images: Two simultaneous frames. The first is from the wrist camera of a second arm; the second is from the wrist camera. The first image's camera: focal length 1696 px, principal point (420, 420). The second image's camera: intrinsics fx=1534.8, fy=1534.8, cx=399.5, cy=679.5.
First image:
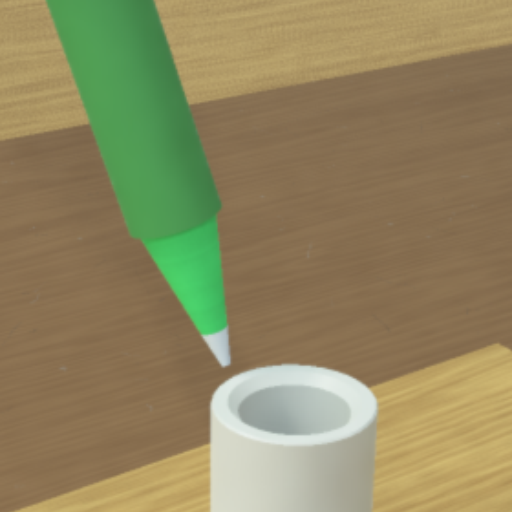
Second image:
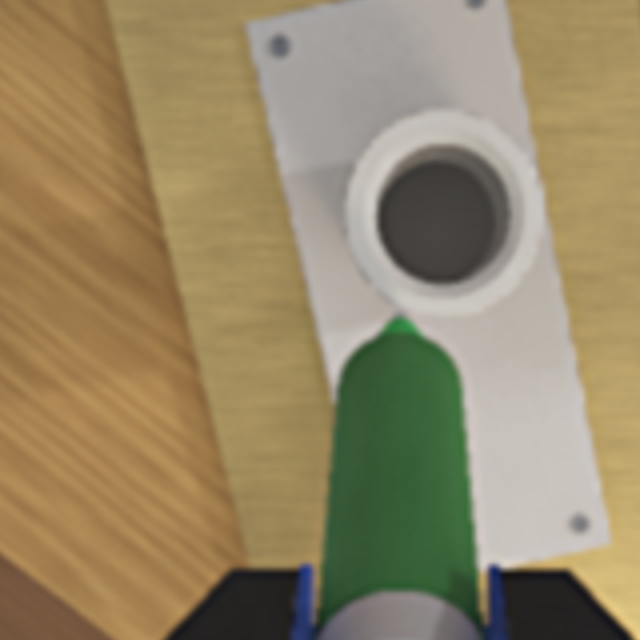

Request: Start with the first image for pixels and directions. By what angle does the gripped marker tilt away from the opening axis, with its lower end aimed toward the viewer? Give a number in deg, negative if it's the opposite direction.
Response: 5

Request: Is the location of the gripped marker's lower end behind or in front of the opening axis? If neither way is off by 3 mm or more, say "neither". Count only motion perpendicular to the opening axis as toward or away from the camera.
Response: Behind

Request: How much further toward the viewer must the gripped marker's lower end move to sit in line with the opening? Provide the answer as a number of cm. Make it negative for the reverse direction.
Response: 0.99
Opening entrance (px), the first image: (295, 402)
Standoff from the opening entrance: 0.24 cm
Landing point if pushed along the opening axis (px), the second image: (399, 315)
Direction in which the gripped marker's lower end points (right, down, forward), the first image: [0.26, 0.87, 0.41]
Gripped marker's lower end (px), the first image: (226, 364)
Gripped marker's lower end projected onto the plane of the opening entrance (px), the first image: (226, 375)
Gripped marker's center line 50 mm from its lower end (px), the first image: (137, 108)
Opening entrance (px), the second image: (443, 214)
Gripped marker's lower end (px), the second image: (399, 316)
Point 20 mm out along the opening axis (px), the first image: (297, 302)

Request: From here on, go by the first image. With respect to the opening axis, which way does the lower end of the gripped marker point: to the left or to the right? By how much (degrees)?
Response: Right, 18°
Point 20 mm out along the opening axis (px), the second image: (448, 209)

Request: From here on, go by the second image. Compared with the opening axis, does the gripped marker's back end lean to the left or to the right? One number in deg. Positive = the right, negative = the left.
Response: 0
